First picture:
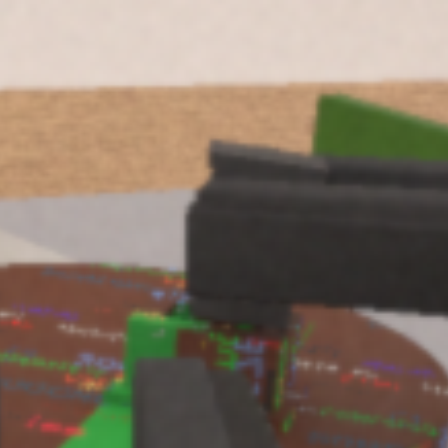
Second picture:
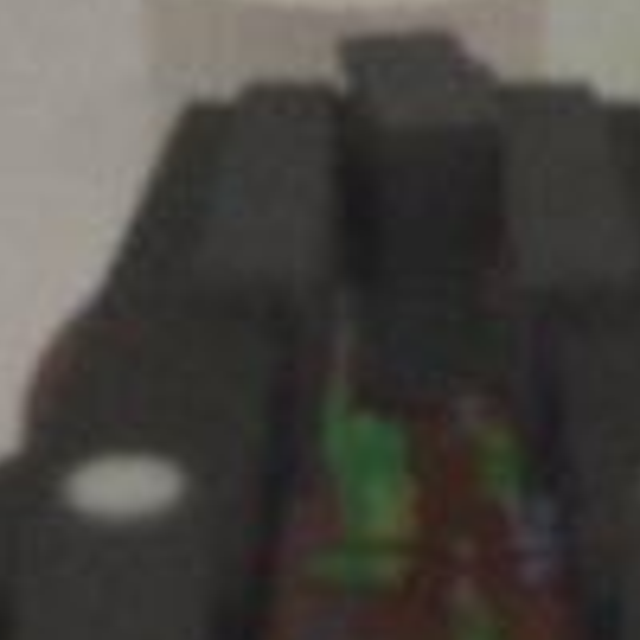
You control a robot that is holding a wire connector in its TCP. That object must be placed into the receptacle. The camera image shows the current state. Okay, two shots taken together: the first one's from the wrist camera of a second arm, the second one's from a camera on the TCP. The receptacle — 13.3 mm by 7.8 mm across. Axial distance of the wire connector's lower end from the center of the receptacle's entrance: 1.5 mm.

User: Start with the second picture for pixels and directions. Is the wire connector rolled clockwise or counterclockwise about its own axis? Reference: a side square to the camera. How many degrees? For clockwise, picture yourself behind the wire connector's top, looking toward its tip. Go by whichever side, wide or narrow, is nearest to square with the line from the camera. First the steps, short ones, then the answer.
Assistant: Across its tip, its midline runs from (357, 357) to (462, 347)
Square to the camera, that would run from (356, 350) to (464, 354)
So it's rolled about 14° counterclockwise
=> Counterclockwise, 14 degrees

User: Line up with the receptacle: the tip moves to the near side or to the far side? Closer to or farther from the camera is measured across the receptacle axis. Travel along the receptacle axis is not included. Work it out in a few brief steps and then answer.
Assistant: The second picture: tip at (410, 352), receptacle at (450, 350)
The first picture: tip at (237, 315), receptacle at (217, 316)
Let g be the gap along the axis, d the offset away from the second picture's camera, and s the offset to the right in the second picture
s ≈ -2.8 mm
In the second picture it looks -0.2 mm out along the axis: 0.88 g + 0.47 d = -0.2
In the first picture it looks 2.6 mm across the axis (right is positive): -0.98 d + 0.21 s = 2.6
Solving: g = 1.5 mm, d = -3.3 mm
=> Far side

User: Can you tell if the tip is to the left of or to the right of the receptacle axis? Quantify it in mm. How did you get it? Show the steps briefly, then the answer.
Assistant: Tip at (410, 352), receptacle at (450, 350)
Gap along the axis ≈ 1.5 mm
Pushed straight in, it lands at (409, 371)
Its miss has a component of 40.3 px left
Scale that way ≈ 14.16 px/mm
Offset = 40.3 / 14.16 = 2.8 mm
=> Left, 2.8 mm

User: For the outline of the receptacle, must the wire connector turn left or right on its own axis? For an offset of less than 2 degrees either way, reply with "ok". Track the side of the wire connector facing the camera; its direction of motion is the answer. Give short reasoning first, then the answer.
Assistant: Across its tip, its midline runs from (357, 357) to (462, 347)
Matched to the receptacle, that would run from (356, 351) to (464, 353)
So it's rolled about 13° right
=> Left

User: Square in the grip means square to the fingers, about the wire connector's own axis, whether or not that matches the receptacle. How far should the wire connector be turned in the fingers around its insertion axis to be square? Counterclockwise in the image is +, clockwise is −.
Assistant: -14°
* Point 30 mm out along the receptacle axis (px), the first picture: (242, 87)
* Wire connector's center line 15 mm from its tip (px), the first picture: (258, 202)
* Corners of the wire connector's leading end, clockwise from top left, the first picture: (188, 298), (285, 314), (288, 331), (187, 316)
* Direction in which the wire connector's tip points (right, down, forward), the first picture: [-0.14, 0.91, 0.39]
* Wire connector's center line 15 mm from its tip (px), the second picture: (416, 161)
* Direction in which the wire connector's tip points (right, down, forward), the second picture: [-0.03, 0.88, 0.48]
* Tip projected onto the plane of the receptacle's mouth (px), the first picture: (236, 326)
